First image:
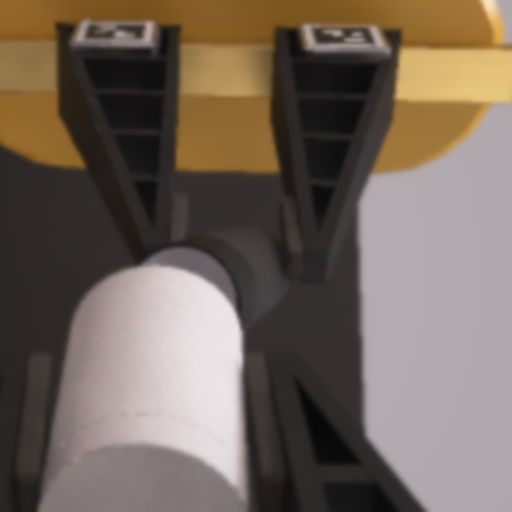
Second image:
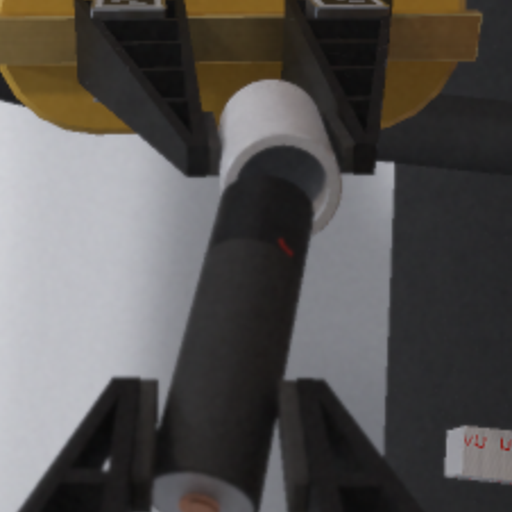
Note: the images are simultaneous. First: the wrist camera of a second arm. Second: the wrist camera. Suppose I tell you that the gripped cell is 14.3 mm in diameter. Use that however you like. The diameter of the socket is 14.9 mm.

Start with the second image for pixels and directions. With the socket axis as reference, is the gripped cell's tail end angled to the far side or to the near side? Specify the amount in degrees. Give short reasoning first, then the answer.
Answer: Tip at [267, 208]
50 mm back along its center line: [200, 502]
If it were straight, that would be at [293, 381]
The difference has a component of 131.0 px to the far side
At about 7.44 px/mm, that's 131.0 / 7.44 = 17.6 mm
Its tail end leans asin(17.6 / 50) = 21° that way, so its tip points to the near side
=> Far side, 21°
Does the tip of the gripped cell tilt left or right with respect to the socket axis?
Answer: Right
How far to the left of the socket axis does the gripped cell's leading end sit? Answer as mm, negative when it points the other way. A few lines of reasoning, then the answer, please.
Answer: Tip at [267, 208], socket at [281, 191]
Gap along the axis ≈ 8.0 mm
Pushed straight in, it lands at [264, 190]
Its miss has a component of 16.8 px left
Scale that way ≈ 6.43 px/mm
Offset = 16.8 / 6.43 = 2.6 mm
=> 2.6
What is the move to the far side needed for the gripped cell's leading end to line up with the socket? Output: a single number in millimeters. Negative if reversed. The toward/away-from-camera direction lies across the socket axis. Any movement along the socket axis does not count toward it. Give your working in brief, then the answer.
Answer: The second image: tip at [267, 208], socket at [281, 191]
The first image: tip at [181, 302], socket at [155, 338]
Let g be the gap along the axis, d the offset away from the second image's camera, and s the offset to the right in the second image
s ≈ -2.6 mm
In the second image it looks 2.1 mm out along the axis: 0.35 g + 0.94 d + 0.02 s = 2.1
In the first image it looks 4.5 mm out along the axis: 0.53 g - 0.84 d + 0.13 s = 4.5
Solving: g = 8.0 mm, d = -0.7 mm
=> 0.7
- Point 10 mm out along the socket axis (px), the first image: [158, 294]
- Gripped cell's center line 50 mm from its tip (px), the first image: [245, 270]
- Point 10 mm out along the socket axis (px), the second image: [286, 214]
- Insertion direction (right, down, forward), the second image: [0.02, -0.47, 0.88]
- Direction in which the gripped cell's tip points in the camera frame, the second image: [0.21, -0.77, 0.60]
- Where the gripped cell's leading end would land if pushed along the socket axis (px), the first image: [180, 338]
